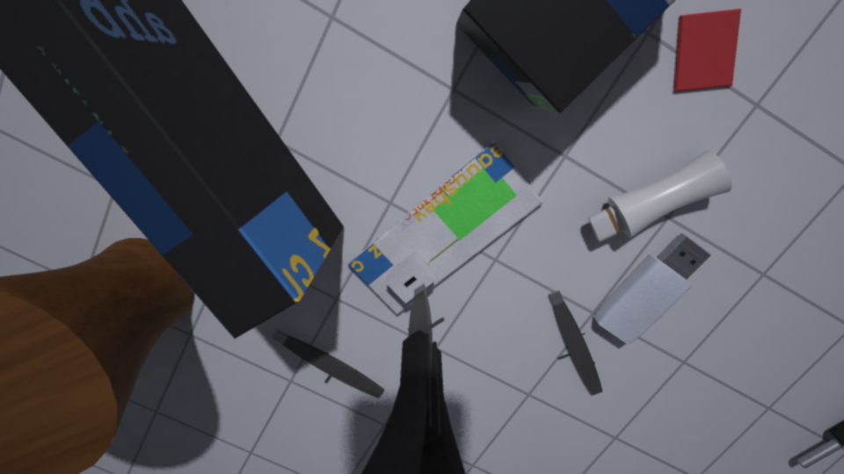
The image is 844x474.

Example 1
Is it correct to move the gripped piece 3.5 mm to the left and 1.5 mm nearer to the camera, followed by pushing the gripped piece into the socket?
No. Tilt the gripped piece's rear end 2° to the left and 2° nearer to the camera, pivoting on its leading end. Turn it 5° anticlockwise, as seen from its rear end. Then make that move, and guide it straight in.

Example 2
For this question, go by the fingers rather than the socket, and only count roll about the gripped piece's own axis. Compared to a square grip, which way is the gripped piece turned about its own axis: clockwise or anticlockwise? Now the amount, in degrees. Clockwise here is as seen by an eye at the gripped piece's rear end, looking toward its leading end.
0°

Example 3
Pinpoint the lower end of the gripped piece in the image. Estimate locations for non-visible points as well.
(419, 287)

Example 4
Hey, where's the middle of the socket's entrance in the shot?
(410, 281)

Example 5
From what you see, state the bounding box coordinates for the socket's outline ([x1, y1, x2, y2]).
[404, 276, 416, 286]

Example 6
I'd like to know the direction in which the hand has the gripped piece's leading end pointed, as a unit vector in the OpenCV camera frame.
[-0.01, -0.38, 0.93]

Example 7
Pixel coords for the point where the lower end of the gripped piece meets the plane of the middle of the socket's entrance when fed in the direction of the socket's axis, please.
(419, 286)
